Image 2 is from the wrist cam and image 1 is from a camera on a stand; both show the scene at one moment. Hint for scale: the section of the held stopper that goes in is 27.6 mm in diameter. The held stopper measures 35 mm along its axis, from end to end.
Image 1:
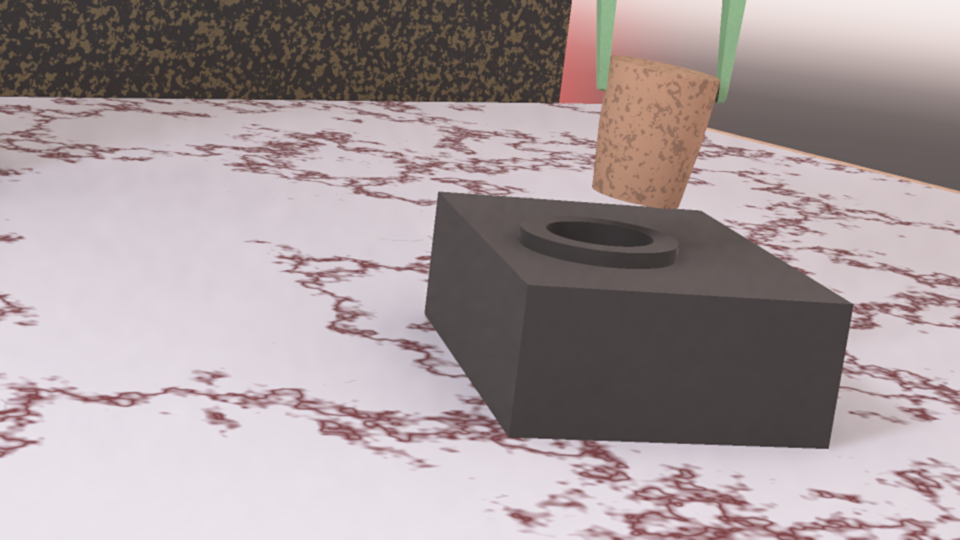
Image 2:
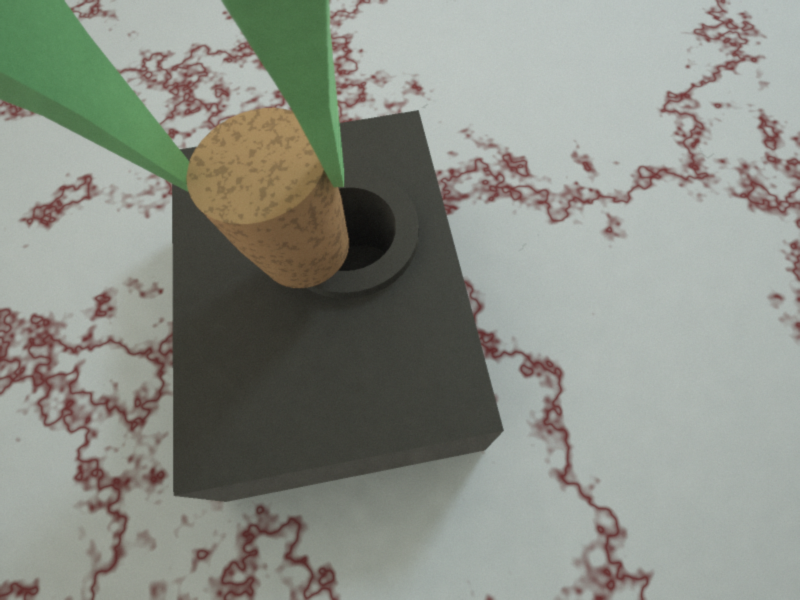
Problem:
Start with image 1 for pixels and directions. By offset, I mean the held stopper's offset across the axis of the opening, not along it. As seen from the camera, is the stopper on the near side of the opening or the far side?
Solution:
far

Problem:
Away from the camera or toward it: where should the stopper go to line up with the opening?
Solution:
Toward it

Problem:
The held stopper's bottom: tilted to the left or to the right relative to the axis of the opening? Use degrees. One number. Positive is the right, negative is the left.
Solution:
-5

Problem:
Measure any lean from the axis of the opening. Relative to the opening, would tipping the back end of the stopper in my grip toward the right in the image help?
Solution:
No
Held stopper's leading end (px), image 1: (635, 196)
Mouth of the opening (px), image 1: (599, 233)
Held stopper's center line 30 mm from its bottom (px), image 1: (661, 85)
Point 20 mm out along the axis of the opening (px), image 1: (609, 157)
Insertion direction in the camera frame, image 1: [-0.11, 0.97, 0.22]
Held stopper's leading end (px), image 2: (305, 247)
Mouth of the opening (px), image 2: (347, 227)
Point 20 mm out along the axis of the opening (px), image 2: (337, 185)
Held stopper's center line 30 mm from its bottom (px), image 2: (264, 177)
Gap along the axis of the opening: 8.7 mm
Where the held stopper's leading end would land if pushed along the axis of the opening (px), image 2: (311, 263)
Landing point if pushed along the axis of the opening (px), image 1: (631, 228)

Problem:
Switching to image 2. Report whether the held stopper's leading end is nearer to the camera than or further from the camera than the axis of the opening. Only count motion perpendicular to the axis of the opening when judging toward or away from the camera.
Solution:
Nearer

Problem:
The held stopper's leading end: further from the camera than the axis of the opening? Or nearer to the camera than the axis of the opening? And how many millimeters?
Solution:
Nearer, 7.9 mm

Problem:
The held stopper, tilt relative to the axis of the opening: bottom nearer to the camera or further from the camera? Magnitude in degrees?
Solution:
Nearer, 2°

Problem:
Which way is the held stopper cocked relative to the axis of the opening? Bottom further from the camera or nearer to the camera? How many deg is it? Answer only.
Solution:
Nearer, 2°
